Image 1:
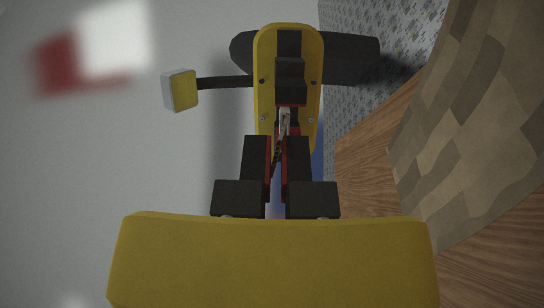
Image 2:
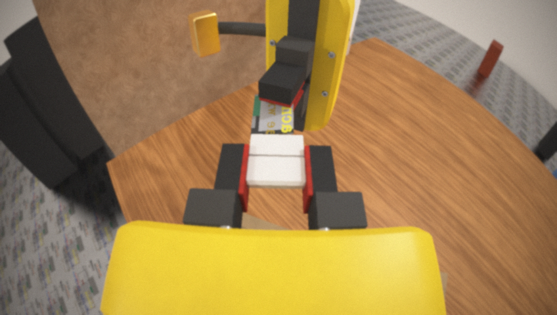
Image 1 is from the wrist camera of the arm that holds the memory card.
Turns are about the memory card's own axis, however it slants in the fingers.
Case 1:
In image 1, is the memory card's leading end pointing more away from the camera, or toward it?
away
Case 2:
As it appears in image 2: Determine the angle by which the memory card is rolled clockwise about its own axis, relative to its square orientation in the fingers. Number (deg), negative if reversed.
-11
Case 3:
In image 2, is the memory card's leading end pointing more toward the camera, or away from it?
toward
